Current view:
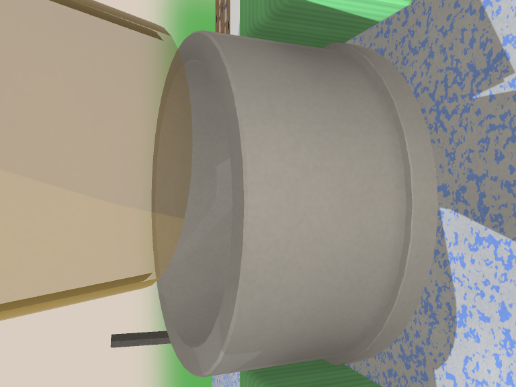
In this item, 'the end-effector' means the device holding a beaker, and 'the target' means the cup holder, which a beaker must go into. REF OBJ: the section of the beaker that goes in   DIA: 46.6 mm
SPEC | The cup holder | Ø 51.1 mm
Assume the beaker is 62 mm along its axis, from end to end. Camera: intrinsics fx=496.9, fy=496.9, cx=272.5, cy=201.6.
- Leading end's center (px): [137, 157]
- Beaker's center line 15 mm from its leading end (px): [47, 151]
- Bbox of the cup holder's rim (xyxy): [155, 60, 231, 346]
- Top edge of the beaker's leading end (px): [141, 28]
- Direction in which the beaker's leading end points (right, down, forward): [0.83, 0.01, 0.56]
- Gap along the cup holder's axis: 7.8 mm
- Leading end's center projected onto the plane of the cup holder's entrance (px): [180, 159]
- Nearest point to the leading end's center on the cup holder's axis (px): [140, 203]
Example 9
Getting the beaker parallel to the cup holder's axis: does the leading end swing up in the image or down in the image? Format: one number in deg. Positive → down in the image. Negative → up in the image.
-1
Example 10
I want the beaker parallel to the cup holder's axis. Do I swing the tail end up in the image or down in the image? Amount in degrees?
1° down
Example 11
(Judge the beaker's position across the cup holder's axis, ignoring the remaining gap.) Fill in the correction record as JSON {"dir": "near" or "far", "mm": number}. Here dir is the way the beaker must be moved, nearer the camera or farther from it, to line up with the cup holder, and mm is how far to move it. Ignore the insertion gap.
{"dir": "near", "mm": 2.7}
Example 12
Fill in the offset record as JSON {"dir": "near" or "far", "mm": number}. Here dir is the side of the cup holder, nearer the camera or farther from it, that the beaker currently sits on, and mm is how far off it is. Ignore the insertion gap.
{"dir": "far", "mm": 2.7}
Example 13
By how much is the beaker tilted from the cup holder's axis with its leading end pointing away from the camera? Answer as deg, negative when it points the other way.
9
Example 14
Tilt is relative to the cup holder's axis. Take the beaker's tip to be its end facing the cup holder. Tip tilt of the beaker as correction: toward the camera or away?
As correction, the tip should be tilted 9° toward the camera.
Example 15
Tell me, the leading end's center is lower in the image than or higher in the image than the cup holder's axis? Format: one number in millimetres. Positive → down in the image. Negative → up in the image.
-8.2
